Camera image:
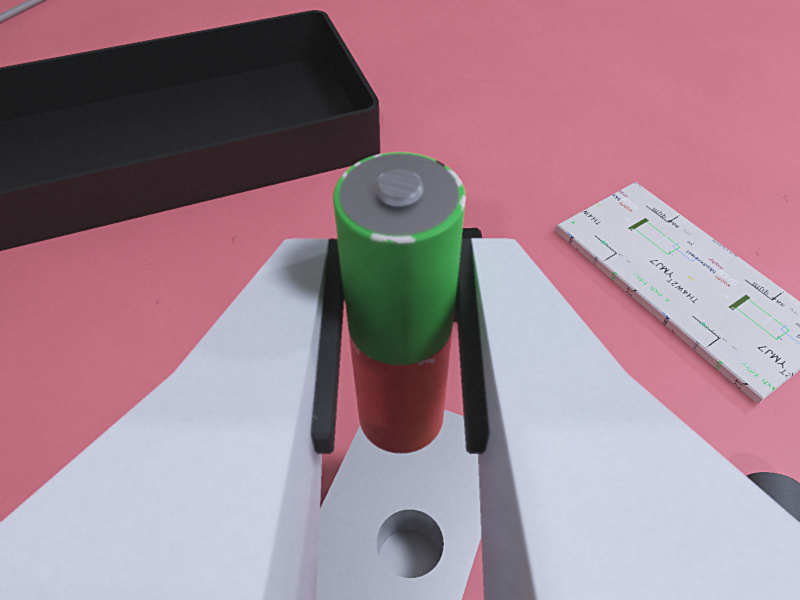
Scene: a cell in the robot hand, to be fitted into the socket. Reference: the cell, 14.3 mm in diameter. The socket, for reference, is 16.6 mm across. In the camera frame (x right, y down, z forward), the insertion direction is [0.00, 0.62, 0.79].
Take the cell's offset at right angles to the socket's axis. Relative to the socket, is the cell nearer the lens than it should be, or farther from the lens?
Farther
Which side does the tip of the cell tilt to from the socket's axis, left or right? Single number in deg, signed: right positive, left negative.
0
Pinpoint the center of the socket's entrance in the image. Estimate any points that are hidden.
[410, 542]
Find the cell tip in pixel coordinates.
[401, 415]
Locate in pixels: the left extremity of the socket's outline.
[376, 541]
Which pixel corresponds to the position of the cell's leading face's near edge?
[400, 454]
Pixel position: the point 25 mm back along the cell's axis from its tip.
[400, 328]
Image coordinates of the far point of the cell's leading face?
[402, 378]
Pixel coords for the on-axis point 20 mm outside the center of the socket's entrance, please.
[411, 513]
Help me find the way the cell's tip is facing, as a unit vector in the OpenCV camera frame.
[0.01, 0.62, 0.78]
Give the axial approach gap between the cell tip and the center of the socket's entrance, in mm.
63.6 mm
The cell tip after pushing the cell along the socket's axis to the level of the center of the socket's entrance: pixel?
[400, 537]
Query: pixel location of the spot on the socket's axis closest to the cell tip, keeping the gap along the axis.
[414, 421]
